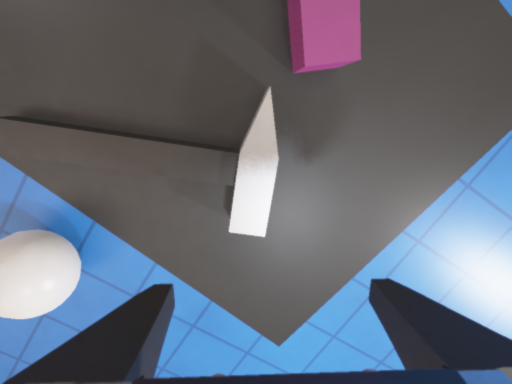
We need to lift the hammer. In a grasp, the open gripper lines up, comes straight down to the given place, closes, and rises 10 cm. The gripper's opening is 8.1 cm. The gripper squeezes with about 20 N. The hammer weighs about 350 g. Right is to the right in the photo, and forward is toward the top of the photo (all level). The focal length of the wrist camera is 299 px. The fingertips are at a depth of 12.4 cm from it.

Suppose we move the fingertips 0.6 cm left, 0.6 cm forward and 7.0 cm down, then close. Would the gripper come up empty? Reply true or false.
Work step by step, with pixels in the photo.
Open fingertips: (190, 216) and (318, 213)
Their height above the table: 2.6 cm
Way in: clear.
Between the pads: nothing. They close 0.2 cm short of it.
Answer: true
